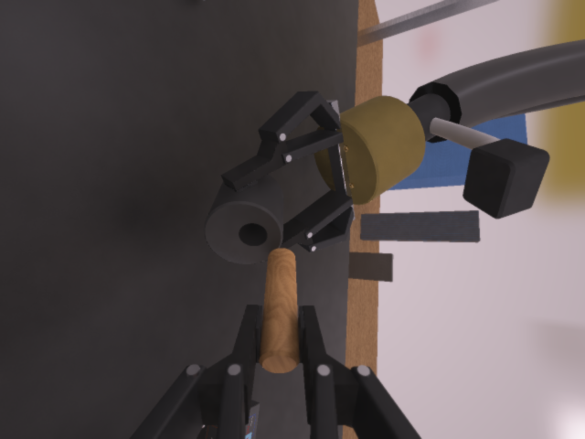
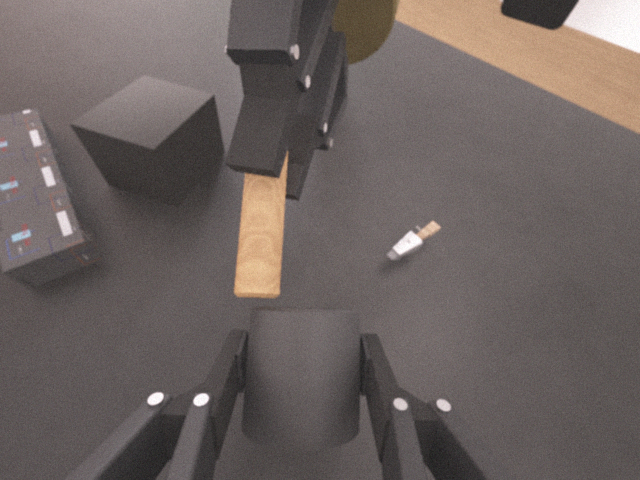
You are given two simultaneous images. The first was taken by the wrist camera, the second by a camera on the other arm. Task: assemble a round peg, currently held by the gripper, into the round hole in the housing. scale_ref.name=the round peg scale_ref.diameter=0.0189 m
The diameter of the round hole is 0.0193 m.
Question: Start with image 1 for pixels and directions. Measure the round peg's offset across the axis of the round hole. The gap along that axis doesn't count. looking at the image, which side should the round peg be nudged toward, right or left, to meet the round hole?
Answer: left
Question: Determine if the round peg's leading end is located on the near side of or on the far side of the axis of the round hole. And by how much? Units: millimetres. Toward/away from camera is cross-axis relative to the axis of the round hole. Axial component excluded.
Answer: 14.0 mm to the far side
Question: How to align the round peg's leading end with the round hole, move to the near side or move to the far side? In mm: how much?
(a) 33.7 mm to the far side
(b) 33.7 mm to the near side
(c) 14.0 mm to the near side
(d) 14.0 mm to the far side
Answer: c
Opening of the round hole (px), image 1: (253, 235)
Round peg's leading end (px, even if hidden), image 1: (281, 257)
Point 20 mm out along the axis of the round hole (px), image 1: (249, 254)
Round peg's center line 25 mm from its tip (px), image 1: (281, 284)
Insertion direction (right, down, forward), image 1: [-0.01, -0.56, 0.83]
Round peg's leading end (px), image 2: (256, 297)
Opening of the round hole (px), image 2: (304, 308)
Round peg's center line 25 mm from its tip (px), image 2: (261, 240)
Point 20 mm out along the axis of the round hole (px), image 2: (306, 266)
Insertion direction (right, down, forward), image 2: [-0.03, 0.98, -0.21]
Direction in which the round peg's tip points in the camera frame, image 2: [-0.03, 0.98, -0.21]
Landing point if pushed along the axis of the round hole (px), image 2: (256, 306)
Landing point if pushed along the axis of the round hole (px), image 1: (281, 253)
